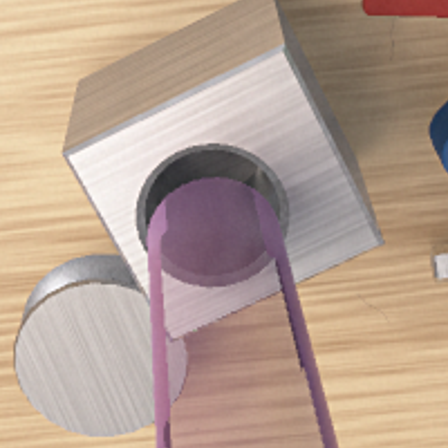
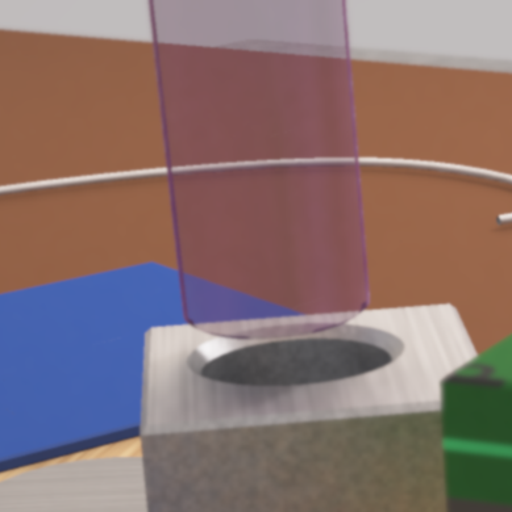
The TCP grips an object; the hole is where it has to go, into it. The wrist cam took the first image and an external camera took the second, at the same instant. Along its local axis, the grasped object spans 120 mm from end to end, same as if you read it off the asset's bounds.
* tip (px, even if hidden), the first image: (213, 238)
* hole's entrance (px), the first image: (212, 216)
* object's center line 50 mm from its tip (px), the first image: (229, 342)
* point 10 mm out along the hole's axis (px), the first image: (213, 234)
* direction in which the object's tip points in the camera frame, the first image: [-0.04, -0.38, 0.92]
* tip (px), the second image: (277, 312)
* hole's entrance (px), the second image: (295, 353)
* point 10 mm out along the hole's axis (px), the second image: (291, 290)
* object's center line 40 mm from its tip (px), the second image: (252, 56)
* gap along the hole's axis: 6 mm
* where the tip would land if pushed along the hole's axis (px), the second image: (280, 352)
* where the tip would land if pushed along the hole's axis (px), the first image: (213, 227)
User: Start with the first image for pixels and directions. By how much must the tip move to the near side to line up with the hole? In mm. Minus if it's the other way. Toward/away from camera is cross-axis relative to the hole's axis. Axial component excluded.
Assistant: 3
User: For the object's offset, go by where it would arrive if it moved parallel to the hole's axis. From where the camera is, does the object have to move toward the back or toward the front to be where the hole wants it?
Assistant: front
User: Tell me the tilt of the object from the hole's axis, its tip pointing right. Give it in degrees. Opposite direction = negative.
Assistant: -2.2
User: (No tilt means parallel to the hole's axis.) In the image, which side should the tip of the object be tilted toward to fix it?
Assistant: Right
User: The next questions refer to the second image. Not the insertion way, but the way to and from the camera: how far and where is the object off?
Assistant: 1 mm too far from the camera
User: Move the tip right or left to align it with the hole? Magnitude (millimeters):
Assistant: right, 2 mm
